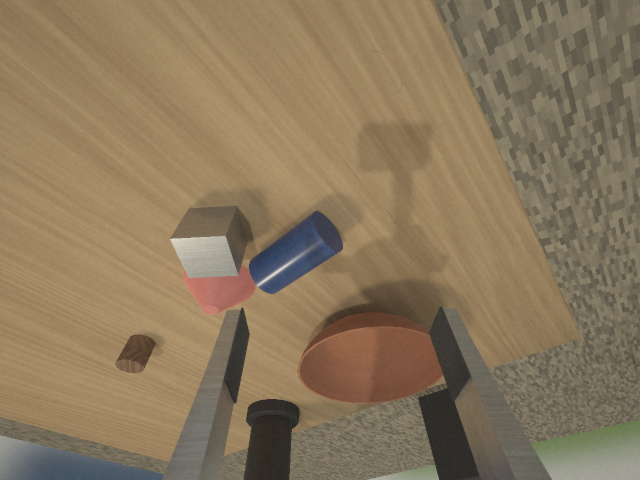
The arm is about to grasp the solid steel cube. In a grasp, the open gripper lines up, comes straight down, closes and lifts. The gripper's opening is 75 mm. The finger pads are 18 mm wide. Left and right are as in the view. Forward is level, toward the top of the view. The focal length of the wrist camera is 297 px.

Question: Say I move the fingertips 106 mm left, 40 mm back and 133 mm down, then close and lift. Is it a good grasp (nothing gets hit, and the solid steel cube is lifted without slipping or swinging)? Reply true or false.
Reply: true

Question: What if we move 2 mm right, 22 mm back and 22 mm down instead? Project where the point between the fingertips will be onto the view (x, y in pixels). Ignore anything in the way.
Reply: (340, 311)

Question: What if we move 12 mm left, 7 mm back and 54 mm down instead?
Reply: (312, 246)

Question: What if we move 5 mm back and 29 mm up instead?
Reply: (346, 402)

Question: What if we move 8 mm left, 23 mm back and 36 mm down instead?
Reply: (319, 291)
